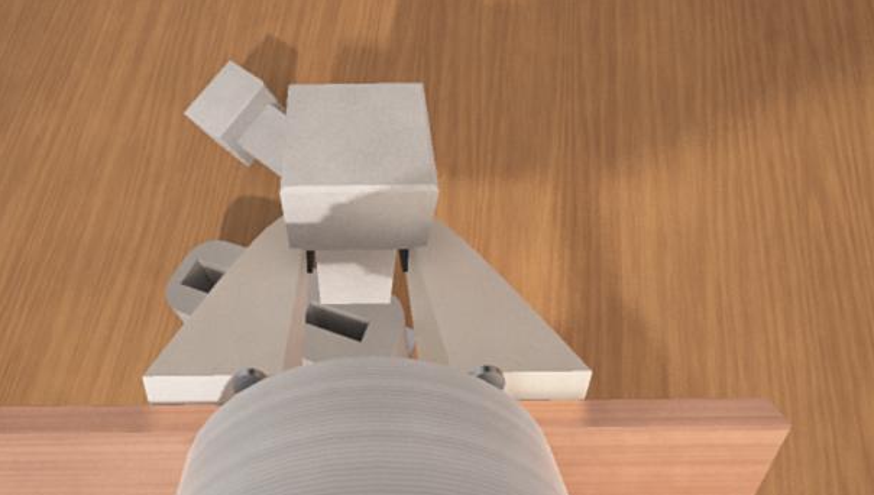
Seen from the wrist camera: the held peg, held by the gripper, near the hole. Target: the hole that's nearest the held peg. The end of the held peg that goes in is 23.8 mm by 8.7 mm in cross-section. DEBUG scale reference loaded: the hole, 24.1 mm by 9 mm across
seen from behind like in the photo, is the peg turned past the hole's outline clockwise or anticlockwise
anticlockwise
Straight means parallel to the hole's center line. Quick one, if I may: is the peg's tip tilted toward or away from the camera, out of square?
Away
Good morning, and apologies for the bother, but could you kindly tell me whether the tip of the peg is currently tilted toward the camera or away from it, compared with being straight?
Away
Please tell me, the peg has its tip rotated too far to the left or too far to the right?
Too far to the left.
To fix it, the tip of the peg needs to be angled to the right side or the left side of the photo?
It needs to be angled to the right side.
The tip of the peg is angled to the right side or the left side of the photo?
It is angled to the left side.
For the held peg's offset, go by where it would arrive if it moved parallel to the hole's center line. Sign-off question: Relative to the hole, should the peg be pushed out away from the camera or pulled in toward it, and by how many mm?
In toward the camera, 2.4 mm
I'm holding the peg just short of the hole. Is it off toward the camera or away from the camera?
It's off away from the camera.
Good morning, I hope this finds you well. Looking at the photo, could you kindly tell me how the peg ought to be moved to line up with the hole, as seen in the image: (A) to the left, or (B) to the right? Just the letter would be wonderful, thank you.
A
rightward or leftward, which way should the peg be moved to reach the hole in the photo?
leftward
